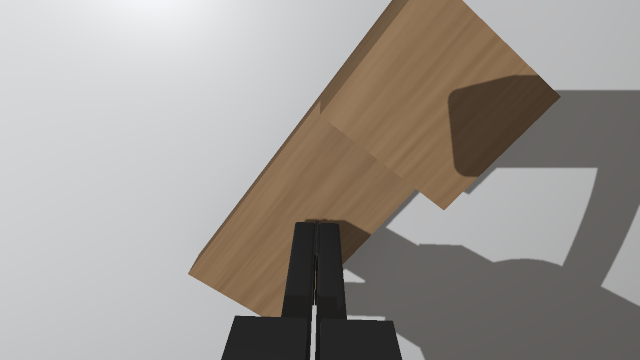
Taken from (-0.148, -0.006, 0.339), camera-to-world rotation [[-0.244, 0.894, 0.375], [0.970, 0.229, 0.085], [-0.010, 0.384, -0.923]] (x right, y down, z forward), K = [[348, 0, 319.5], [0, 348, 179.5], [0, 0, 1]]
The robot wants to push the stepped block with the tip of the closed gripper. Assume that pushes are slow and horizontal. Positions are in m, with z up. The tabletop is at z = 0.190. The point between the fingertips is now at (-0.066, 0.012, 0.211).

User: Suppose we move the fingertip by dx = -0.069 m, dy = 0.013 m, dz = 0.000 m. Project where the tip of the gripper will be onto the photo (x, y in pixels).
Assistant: (397, 95)

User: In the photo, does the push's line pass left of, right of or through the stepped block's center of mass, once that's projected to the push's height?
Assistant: Through it

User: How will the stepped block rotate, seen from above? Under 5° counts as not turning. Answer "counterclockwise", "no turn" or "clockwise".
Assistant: no turn
